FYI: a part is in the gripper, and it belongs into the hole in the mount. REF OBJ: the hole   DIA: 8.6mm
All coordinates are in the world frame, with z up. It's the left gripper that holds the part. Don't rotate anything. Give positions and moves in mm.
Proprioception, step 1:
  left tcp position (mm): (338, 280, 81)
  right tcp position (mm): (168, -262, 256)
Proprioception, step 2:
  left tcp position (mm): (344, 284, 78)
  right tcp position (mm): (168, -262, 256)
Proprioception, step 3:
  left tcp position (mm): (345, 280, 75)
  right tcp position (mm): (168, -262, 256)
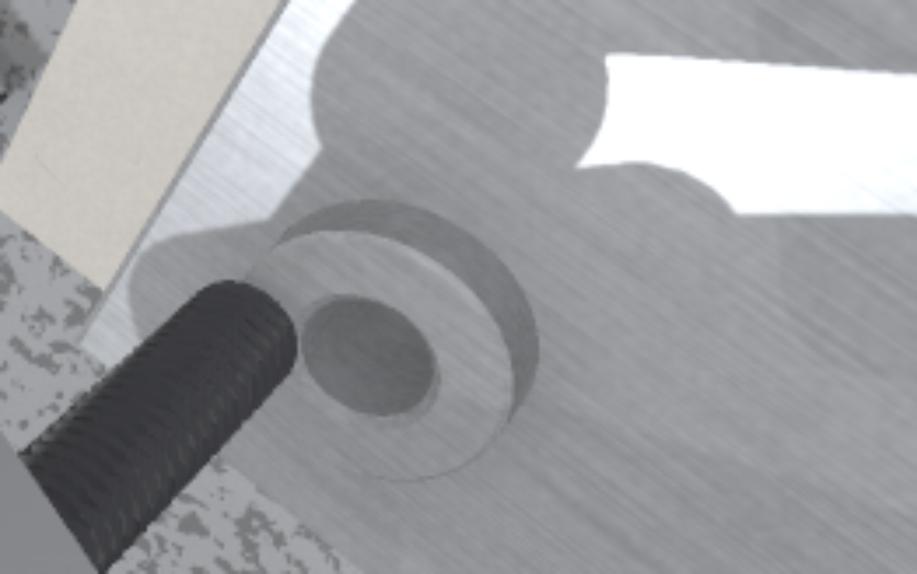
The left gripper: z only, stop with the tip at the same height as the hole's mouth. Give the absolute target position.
(345, 280, 72)

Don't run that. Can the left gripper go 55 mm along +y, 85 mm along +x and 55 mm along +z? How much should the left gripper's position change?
(85, 55, 55)
